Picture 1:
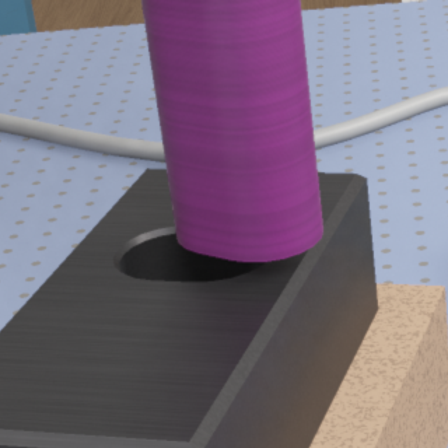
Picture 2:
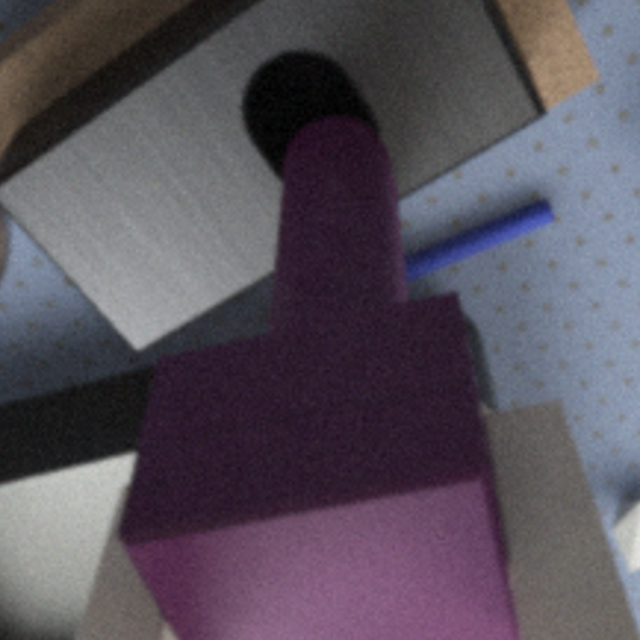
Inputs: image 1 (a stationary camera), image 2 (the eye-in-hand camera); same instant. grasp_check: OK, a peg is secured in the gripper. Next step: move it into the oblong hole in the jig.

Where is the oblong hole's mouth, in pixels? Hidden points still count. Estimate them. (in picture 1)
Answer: (194, 252)

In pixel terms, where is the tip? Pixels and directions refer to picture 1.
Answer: (249, 233)

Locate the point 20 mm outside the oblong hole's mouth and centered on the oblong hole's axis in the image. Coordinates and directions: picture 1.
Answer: (179, 152)

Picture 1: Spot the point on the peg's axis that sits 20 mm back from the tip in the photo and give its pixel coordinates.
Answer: (236, 130)

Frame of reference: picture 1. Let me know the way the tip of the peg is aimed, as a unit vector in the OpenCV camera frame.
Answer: [0.08, 0.87, 0.48]

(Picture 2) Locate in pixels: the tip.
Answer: (342, 187)

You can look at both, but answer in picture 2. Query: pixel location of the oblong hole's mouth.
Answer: (312, 128)

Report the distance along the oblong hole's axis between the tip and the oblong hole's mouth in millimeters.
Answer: 4.6 mm

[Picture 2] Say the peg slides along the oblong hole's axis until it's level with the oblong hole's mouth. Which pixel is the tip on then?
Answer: (342, 177)

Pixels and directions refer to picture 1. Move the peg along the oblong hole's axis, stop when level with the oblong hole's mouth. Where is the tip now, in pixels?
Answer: (252, 255)

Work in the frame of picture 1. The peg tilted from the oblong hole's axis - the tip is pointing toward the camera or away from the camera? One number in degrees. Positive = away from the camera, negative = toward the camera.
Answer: 0

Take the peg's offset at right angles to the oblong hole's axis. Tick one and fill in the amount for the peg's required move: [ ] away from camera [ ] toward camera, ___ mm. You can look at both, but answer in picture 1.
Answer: Away from camera, 4.7 mm

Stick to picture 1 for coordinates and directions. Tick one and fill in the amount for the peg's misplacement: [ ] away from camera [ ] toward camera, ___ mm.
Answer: Toward camera, 4.7 mm

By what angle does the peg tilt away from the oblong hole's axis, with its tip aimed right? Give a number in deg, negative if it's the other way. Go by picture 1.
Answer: 0

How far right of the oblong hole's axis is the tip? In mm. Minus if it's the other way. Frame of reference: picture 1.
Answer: 10.6

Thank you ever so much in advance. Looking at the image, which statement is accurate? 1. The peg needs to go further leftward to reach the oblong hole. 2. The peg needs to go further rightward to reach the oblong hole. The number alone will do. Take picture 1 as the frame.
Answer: 1

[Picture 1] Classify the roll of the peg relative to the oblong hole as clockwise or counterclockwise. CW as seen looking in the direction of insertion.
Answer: clockwise

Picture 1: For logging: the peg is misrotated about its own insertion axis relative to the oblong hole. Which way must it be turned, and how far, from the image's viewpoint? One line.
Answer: counterclockwise 18 degrees
